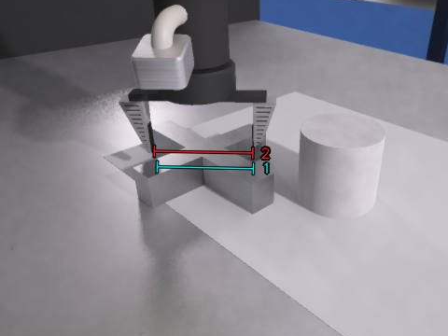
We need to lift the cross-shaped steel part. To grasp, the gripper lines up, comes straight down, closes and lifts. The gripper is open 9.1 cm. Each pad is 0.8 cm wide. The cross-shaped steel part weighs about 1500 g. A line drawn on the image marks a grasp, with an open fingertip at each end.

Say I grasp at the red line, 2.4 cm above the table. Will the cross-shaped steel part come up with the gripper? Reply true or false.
true
